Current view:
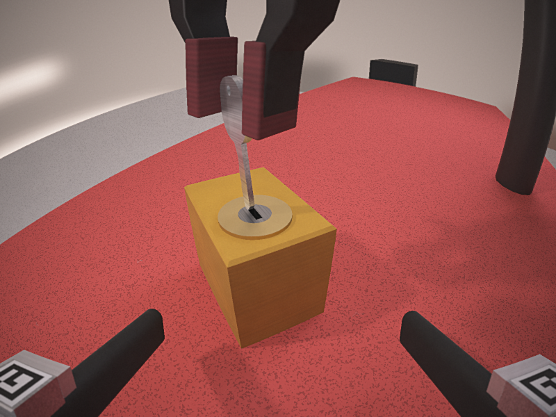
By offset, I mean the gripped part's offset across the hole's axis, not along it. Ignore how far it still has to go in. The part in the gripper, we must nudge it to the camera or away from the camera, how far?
To the camera, 1.7 mm.
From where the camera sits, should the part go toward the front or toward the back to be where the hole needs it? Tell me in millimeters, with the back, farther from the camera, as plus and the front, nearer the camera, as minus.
-1.7 mm
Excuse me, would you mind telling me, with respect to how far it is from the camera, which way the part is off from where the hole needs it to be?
Too far from the camera
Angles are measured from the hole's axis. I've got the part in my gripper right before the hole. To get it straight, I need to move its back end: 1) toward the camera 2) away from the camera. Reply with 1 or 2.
1
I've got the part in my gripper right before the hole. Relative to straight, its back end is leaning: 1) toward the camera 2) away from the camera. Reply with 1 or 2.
2
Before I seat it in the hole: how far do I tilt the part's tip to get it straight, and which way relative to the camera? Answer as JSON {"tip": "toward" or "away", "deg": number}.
{"tip": "away", "deg": 4.0}
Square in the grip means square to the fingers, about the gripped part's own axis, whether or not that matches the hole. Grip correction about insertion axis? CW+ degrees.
-21.3°
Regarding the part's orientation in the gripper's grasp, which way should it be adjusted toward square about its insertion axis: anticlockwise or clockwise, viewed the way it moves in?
Anticlockwise
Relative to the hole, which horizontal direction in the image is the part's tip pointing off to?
Right
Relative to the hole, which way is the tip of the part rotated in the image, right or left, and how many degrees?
Right, 4.4 degrees
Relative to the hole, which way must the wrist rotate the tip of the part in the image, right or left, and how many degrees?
Left, 4.4 degrees
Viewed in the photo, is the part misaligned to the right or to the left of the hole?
Left
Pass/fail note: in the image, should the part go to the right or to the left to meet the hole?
To the right
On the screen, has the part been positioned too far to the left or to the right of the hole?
It has been positioned too far to the left.
